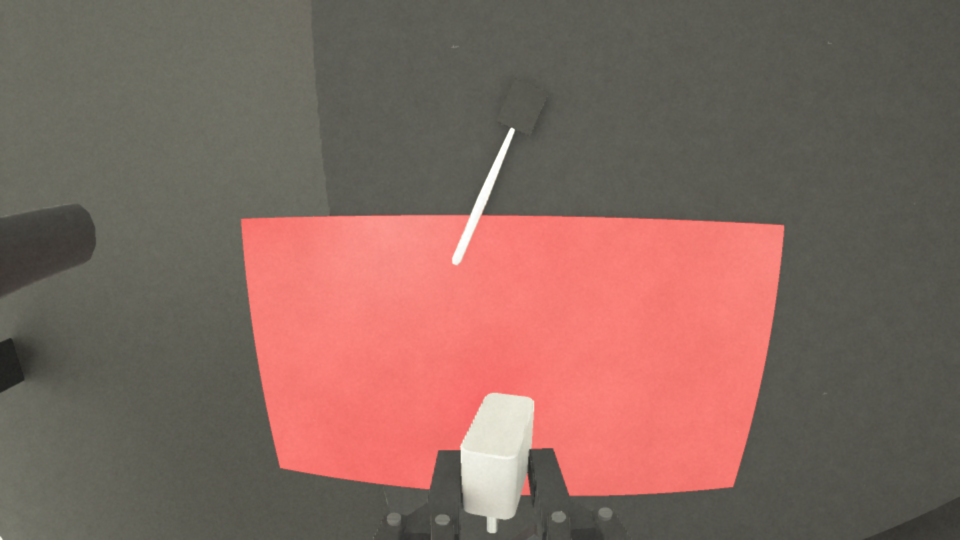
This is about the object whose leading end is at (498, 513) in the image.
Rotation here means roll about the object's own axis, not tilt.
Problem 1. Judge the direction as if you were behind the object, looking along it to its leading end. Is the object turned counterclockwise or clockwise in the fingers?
Clockwise
